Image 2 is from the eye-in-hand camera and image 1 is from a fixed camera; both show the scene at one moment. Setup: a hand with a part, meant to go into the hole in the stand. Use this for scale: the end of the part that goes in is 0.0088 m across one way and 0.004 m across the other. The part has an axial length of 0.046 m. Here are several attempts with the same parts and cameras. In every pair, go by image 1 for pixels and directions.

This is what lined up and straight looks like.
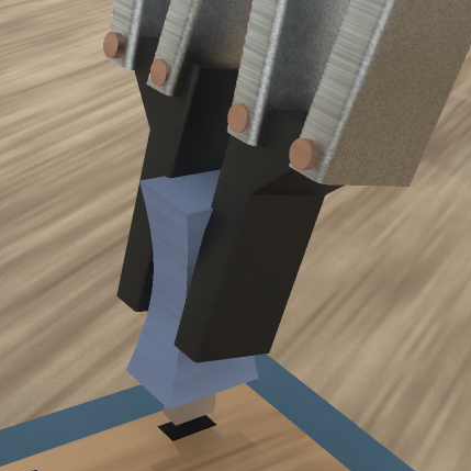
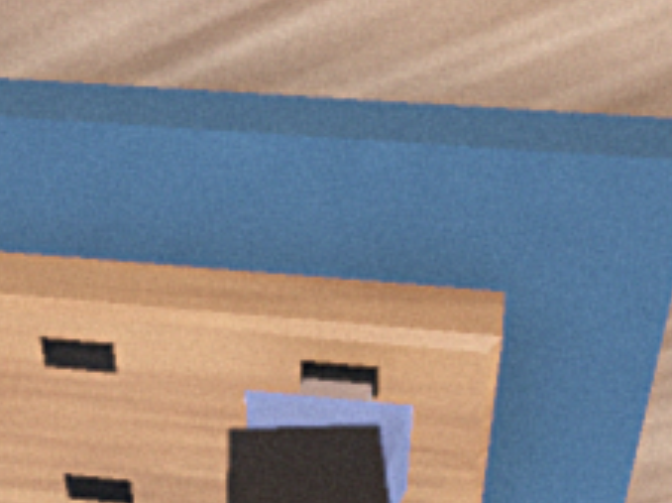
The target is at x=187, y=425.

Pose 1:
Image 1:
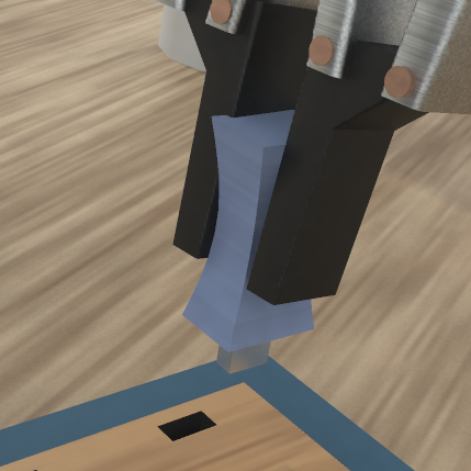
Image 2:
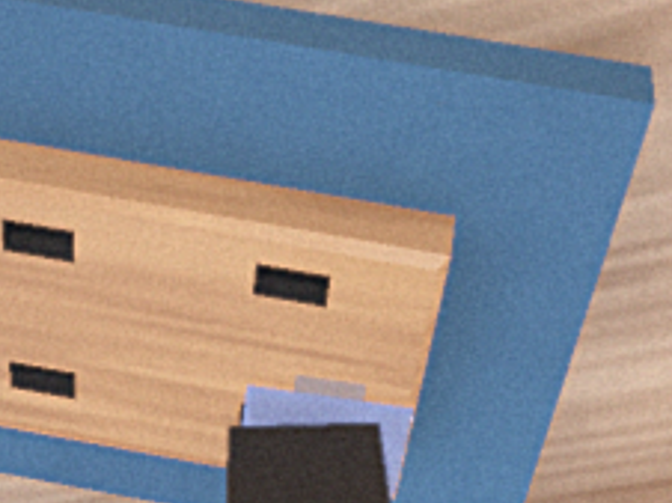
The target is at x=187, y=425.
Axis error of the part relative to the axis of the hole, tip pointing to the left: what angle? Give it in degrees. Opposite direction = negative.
2

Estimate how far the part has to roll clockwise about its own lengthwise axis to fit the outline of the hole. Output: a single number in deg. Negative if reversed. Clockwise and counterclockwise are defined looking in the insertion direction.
0

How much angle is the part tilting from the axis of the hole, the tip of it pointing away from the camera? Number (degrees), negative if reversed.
-2

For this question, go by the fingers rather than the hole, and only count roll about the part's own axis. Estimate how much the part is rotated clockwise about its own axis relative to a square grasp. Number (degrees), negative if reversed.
6

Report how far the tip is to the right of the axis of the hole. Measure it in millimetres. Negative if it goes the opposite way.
8.6

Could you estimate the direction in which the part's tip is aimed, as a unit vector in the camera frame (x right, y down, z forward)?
[-0.19, 0.89, 0.41]

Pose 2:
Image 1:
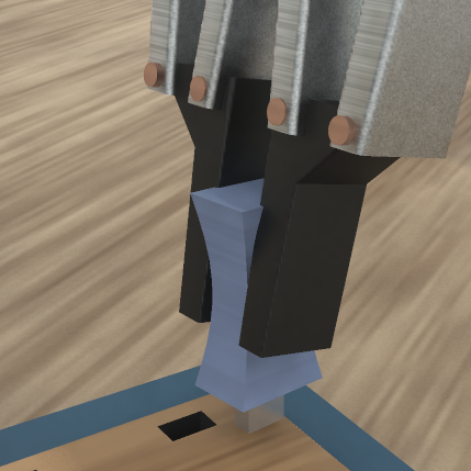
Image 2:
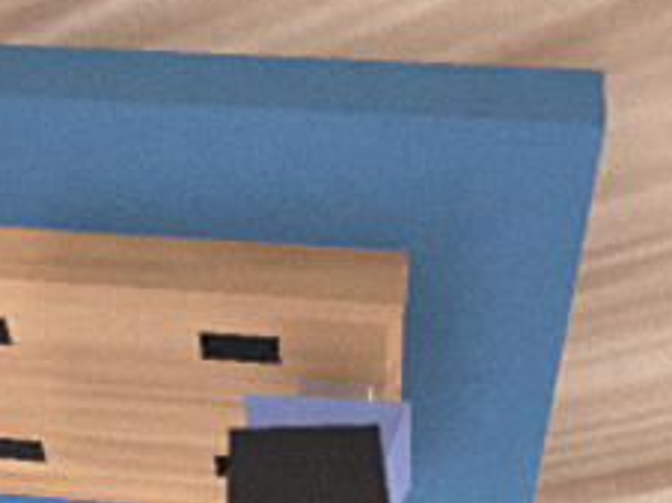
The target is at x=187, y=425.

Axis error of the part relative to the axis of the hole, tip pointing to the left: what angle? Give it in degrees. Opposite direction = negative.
-7

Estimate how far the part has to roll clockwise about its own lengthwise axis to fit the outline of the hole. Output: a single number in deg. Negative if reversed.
3

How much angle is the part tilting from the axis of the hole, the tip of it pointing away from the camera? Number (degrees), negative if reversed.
-6

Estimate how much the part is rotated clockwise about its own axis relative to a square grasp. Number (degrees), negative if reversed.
-3

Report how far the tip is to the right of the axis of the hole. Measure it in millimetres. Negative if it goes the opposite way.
13.5

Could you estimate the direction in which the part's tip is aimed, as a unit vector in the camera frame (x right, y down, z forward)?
[-0.03, 0.93, 0.35]

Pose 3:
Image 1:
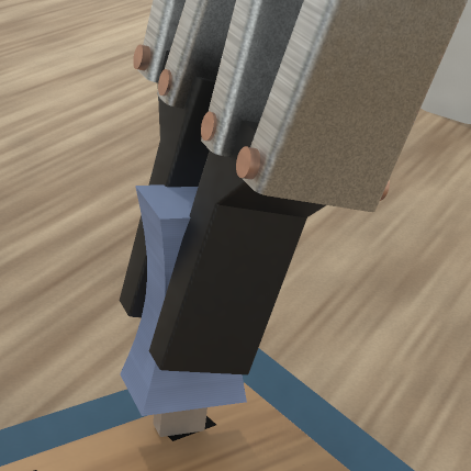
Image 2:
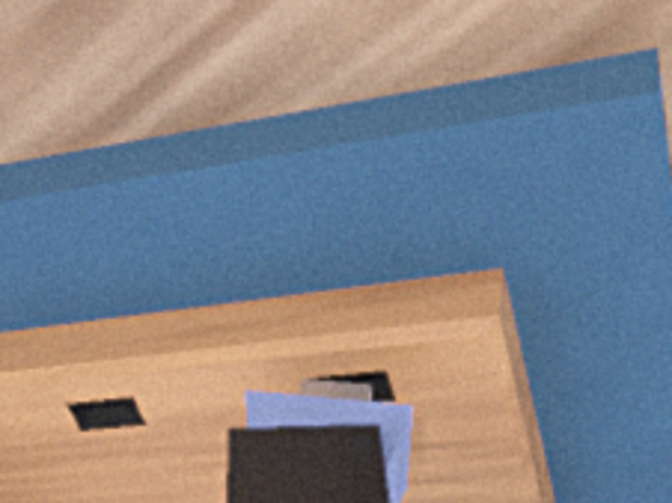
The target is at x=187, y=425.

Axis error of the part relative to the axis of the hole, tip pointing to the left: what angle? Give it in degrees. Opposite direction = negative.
0

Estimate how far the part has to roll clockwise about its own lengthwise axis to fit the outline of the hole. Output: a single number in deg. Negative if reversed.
-16

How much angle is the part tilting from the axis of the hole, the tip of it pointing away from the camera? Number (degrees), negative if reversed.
-2

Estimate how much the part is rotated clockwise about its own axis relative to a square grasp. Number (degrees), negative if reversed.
0

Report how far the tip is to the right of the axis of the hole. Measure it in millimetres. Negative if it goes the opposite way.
-1.6

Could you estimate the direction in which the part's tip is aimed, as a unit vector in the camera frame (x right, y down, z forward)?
[-0.16, 0.90, 0.41]

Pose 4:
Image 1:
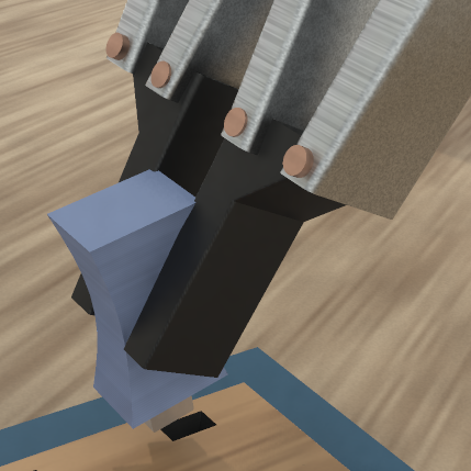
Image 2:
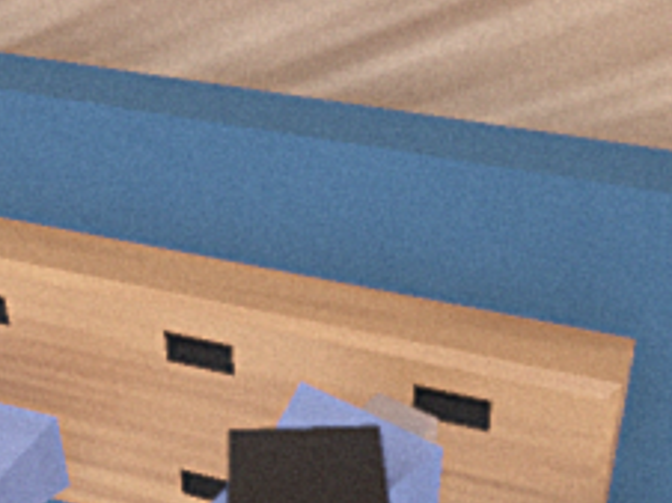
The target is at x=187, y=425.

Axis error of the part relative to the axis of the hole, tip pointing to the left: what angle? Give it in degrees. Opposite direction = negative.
-12

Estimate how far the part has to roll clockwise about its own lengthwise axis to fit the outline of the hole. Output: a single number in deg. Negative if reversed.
-2

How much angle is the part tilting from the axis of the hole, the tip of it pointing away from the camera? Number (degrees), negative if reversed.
9

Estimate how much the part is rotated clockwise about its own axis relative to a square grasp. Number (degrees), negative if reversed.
0

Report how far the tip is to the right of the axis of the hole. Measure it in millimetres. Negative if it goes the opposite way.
-3.7

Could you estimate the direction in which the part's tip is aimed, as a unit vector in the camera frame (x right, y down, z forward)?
[0.05, 0.80, 0.60]
